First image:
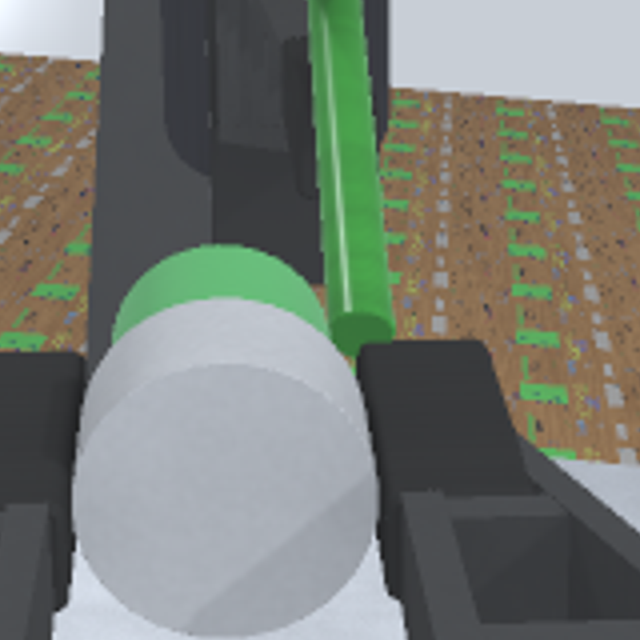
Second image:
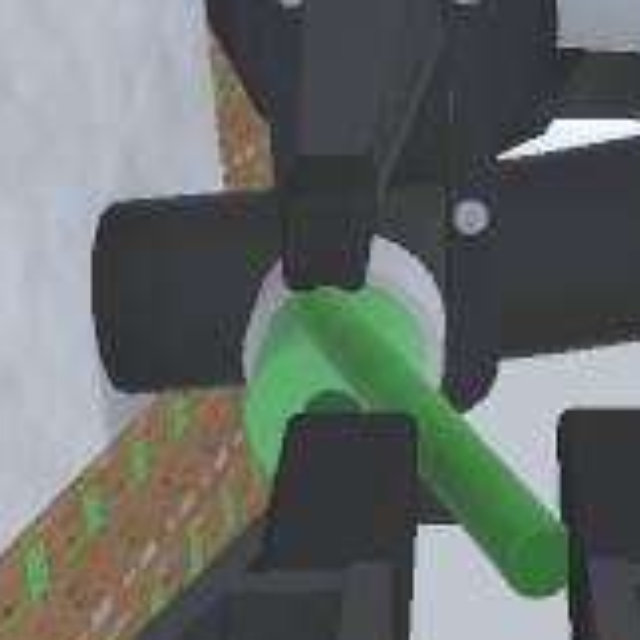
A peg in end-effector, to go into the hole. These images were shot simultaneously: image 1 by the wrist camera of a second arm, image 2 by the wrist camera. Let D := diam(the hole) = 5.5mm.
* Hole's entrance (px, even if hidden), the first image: (221,344)
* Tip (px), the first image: (361,335)
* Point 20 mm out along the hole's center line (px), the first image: (218,246)
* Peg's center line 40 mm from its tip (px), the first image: (336,29)
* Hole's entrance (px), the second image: (332,418)
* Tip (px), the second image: (323,312)
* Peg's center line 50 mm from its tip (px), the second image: (538,557)
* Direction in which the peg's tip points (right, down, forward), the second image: [-0.36, -0.24, 0.90]
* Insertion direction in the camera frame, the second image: [-0.02, -0.28, 0.96]
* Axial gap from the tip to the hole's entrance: 1.5 mm
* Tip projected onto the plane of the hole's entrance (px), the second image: (325,306)
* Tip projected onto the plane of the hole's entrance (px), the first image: (363,344)
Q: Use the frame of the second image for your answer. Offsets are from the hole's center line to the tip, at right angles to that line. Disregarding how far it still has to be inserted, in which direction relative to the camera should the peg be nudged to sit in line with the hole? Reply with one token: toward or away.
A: away
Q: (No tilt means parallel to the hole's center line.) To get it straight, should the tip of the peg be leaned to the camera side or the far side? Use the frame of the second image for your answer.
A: Lean it 5° to the camera side.
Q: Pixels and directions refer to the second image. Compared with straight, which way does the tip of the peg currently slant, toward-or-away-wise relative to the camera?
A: Away from the camera
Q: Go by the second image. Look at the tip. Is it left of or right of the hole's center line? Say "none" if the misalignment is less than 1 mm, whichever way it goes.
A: Left
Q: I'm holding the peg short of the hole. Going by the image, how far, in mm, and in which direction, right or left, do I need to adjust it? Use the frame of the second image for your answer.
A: 2.5 mm, right
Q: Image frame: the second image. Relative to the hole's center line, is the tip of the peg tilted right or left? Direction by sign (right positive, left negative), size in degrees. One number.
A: -19
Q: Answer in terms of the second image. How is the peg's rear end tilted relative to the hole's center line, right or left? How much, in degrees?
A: Right, 19°
